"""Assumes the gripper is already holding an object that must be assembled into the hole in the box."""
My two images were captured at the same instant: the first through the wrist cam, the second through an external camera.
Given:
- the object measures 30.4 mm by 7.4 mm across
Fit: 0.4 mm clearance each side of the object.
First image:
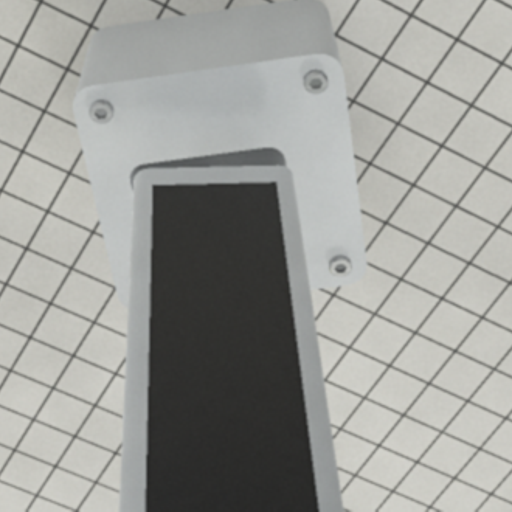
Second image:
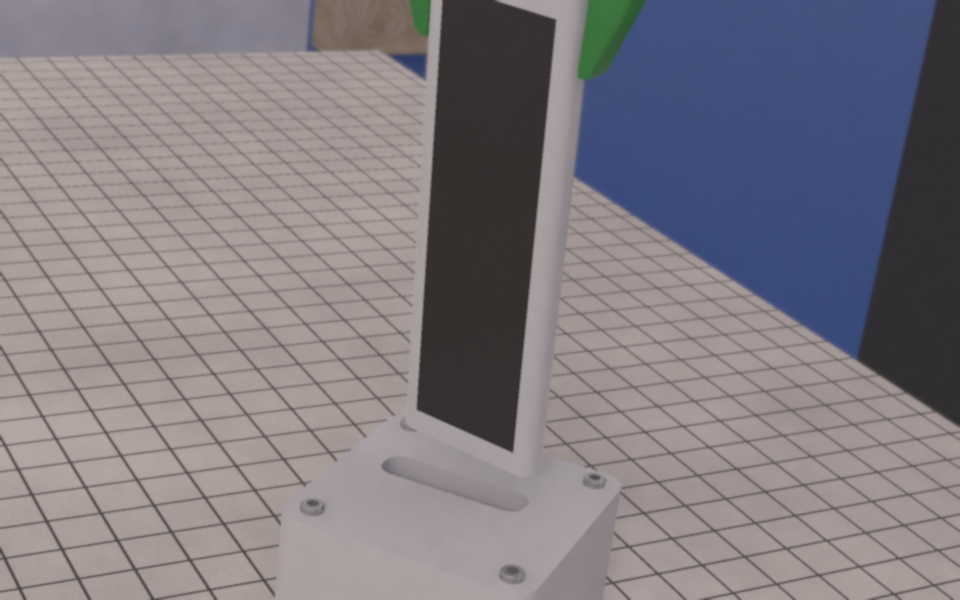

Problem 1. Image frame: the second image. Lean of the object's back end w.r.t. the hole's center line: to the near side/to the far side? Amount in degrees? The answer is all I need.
near side, 8 deg
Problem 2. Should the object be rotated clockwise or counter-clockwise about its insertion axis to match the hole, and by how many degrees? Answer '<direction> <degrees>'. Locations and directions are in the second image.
counter-clockwise 9
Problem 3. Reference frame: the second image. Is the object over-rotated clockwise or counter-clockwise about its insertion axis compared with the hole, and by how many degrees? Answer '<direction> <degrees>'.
clockwise 9
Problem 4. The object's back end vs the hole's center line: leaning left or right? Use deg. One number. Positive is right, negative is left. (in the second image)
-2
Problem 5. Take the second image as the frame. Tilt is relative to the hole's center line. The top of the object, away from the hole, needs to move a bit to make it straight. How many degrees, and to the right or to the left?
2° to the right
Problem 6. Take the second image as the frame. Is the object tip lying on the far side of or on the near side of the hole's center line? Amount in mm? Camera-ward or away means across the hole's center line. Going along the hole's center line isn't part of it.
far side, 2.2 mm
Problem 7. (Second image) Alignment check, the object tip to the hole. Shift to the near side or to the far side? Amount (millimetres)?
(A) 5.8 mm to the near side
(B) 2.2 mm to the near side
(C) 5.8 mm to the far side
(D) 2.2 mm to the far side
B
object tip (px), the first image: [213, 181]
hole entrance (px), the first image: [208, 173]
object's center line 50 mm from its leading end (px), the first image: [225, 393]
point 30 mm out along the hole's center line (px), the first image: [206, 263]
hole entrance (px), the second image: [454, 483]
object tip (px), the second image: [472, 443]
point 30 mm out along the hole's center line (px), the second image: [471, 347]
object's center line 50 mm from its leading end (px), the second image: [491, 222]
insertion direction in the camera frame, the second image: [-0.12, 0.92, 0.38]
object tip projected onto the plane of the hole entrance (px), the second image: [468, 480]
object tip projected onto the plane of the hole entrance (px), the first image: [214, 159]
